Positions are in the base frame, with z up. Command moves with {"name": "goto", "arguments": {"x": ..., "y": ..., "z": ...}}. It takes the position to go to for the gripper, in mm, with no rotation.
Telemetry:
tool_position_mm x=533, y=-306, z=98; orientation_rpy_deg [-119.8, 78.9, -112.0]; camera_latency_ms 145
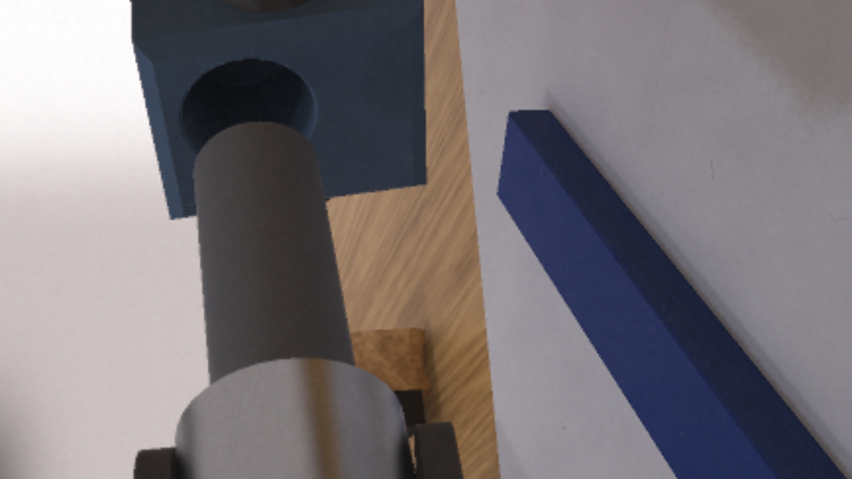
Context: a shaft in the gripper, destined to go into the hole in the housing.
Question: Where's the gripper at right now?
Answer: x=533, y=-306, z=98
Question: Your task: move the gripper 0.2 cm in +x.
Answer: {"name": "goto", "arguments": {"x": 535, "y": -306, "z": 98}}
